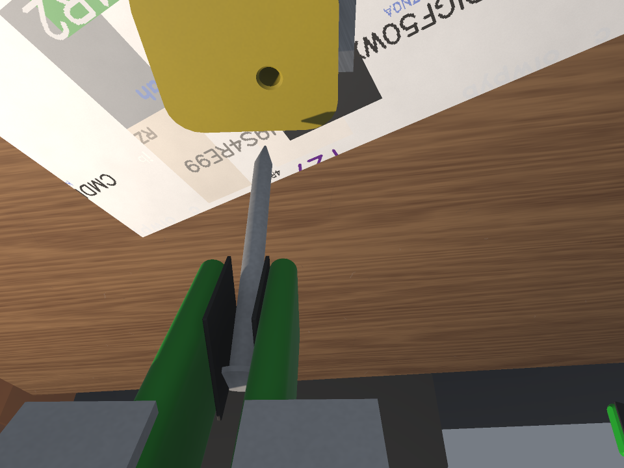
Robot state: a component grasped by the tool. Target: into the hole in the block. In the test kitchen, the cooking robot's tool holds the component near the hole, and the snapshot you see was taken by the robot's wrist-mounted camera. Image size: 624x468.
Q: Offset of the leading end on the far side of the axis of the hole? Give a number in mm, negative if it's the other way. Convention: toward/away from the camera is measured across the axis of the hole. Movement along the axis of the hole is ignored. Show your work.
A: Leading end at (265, 146), hole at (269, 78)
Gap along the axis ≈ 10.3 mm
Pushed straight in, it lands at (267, 123)
Its miss has a component of 45.1 px away from the camera
Scale that way ≈ 3.02 px/mm
Offset = 45.1 / 3.02 = 14.9 mm
So: +14.9
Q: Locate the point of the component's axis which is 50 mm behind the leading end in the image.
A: (248, 303)
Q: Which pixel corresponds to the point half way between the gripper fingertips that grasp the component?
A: (252, 301)
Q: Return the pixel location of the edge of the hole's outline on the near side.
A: (270, 68)
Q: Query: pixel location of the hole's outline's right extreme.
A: (280, 79)
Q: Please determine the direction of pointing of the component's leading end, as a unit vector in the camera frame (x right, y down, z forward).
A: [0.00, -0.78, 0.62]
